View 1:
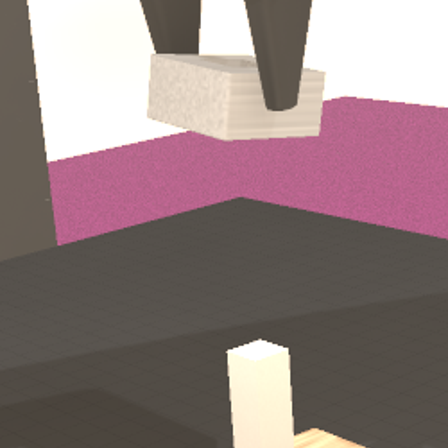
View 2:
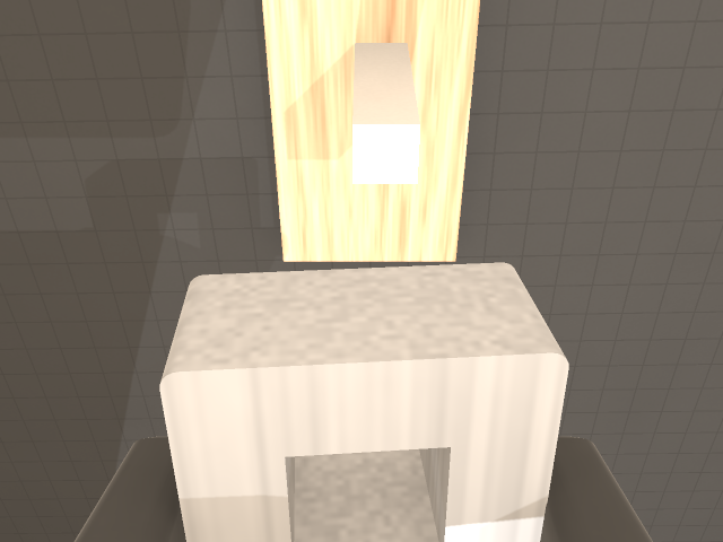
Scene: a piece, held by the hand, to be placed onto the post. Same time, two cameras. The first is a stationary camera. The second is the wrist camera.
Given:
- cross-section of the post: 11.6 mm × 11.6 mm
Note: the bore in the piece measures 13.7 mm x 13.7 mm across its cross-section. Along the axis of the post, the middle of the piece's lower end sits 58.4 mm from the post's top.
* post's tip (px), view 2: [385, 155]
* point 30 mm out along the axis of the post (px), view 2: [391, 252]

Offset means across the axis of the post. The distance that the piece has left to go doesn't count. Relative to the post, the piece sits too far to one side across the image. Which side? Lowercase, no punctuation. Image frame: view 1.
left
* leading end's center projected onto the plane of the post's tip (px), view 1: [247, 345]
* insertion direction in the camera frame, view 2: [0.00, -0.58, 0.81]
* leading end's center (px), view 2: [356, 398]

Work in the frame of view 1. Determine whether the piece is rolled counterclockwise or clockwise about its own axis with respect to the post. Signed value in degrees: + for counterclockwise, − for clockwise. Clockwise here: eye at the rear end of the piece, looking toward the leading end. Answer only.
0.0
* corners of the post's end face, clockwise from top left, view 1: [227, 351], [260, 339], [288, 349], [255, 361]
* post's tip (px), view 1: [257, 350]
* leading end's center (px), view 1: [232, 126]

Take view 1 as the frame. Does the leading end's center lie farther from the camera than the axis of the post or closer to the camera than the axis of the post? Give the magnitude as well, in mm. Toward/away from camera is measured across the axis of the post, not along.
farther, 4.0 mm

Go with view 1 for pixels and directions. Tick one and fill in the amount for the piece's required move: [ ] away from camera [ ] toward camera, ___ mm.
Toward camera, 4.0 mm
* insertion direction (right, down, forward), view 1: [0.06, 0.93, 0.37]
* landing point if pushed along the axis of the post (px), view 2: [359, 152]
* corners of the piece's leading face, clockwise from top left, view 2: [187, 274], [516, 260], [491, 497], [220, 515]

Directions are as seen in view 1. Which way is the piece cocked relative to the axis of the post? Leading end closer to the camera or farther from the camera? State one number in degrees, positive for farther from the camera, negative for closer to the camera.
-1.4

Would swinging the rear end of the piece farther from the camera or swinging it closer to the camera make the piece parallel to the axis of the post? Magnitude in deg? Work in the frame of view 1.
closer, 1.4°
